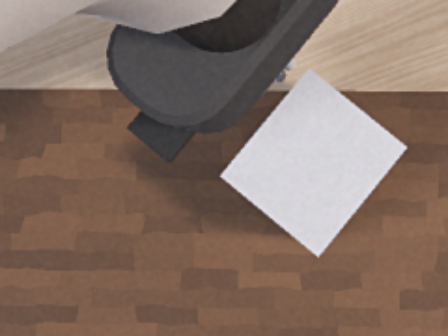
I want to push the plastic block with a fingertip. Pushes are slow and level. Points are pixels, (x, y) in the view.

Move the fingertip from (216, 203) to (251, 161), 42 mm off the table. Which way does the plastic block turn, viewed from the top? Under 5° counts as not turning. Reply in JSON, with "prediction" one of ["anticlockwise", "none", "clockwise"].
{"prediction": "clockwise"}
